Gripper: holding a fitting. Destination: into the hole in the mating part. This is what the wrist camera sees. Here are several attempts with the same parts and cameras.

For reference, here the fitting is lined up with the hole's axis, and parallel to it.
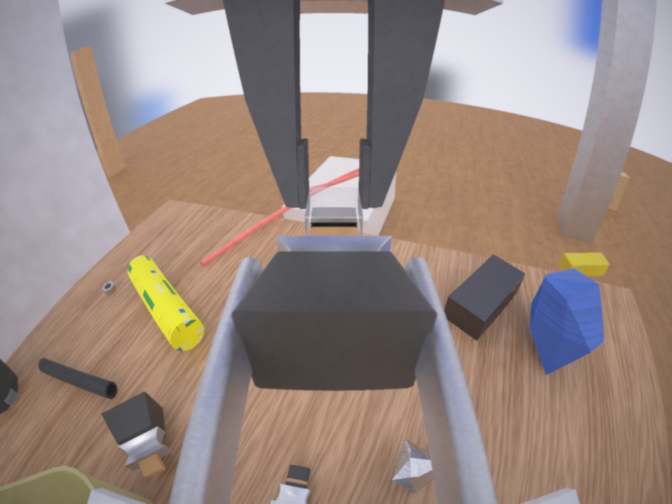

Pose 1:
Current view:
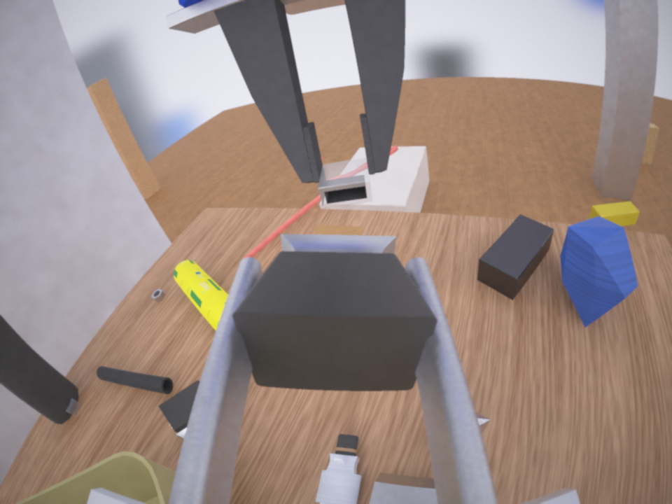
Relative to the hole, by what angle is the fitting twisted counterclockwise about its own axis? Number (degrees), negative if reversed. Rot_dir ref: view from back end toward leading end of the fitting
-10.6

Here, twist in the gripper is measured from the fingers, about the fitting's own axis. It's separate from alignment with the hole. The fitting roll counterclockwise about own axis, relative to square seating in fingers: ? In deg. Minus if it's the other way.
0.0

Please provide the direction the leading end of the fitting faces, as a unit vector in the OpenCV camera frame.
[0.03, -0.60, 0.80]

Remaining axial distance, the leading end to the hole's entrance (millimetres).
19.2 mm

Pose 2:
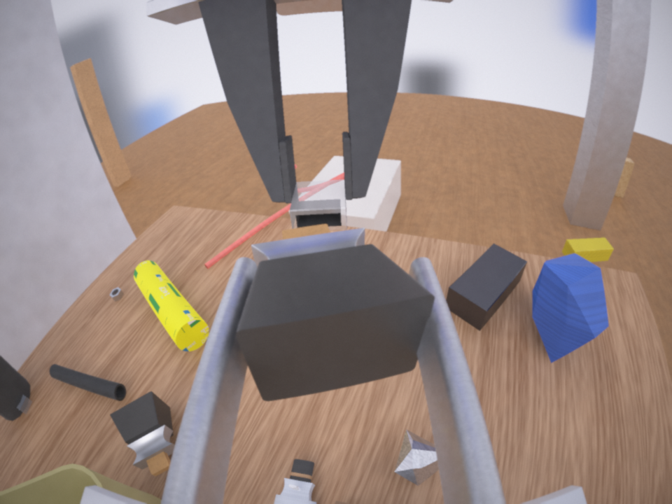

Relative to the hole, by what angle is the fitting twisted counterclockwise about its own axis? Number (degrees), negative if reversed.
-1.4

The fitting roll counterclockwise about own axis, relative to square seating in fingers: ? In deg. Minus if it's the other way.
1.6

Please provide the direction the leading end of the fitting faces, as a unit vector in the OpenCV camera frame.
[-0.22, -0.58, 0.78]

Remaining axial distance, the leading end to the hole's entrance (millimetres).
6.7 mm

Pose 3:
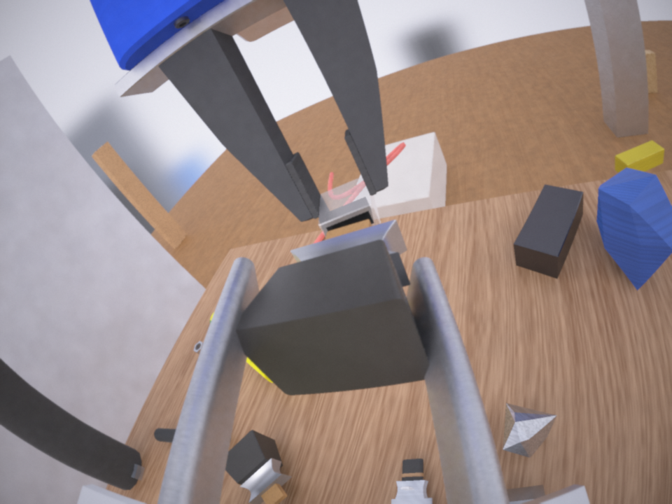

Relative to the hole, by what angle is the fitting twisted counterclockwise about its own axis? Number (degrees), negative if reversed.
-1.4

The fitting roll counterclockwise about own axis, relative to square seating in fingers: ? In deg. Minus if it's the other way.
23.8

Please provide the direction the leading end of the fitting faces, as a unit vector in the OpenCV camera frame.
[0.12, -0.60, 0.79]

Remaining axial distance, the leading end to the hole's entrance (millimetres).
3.3 mm

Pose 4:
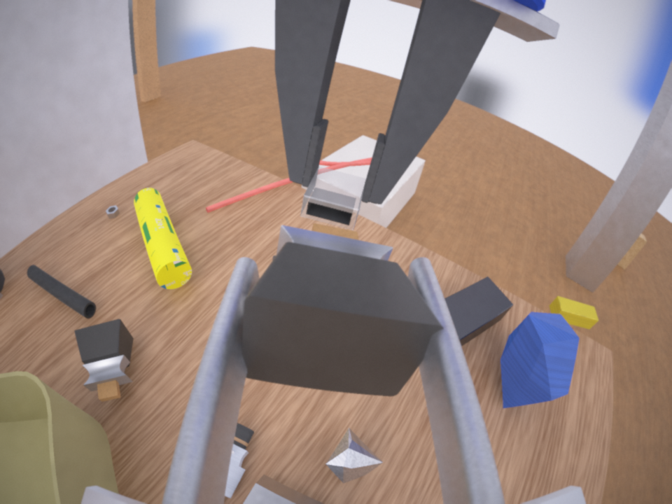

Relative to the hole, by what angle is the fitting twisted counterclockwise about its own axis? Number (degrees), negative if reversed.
-1.5

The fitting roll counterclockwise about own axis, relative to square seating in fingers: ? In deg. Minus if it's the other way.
-13.2

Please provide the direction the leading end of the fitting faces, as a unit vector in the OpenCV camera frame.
[0.00, -0.58, 0.82]

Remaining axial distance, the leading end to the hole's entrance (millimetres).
6.3 mm

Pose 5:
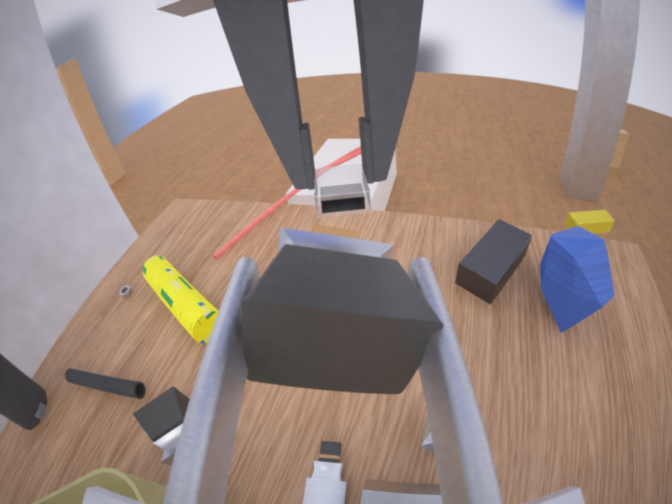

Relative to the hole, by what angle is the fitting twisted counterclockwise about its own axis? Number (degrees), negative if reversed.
-15.5

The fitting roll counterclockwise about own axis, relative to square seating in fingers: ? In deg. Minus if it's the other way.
-9.9

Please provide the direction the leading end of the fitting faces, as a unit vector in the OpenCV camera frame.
[0.00, -0.58, 0.82]

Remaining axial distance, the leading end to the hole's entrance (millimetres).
11.1 mm

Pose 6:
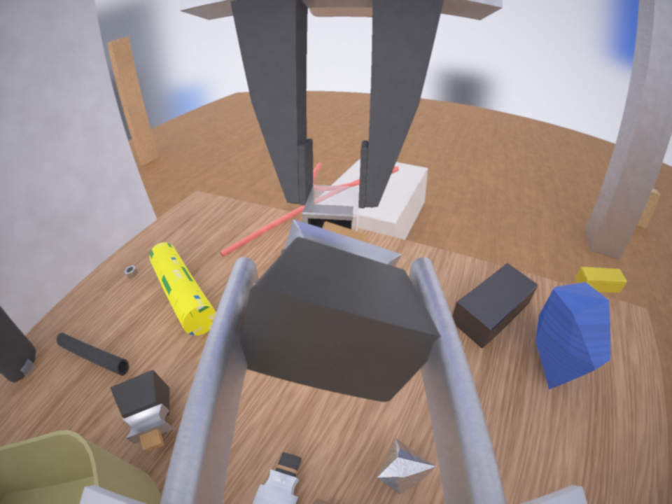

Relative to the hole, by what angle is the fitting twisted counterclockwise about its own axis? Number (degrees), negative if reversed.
-18.0

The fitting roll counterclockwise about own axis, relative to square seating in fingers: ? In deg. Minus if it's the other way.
-18.0

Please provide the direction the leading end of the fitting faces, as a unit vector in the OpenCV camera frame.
[0.08, -0.57, 0.82]

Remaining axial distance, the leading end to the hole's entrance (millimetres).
7.1 mm
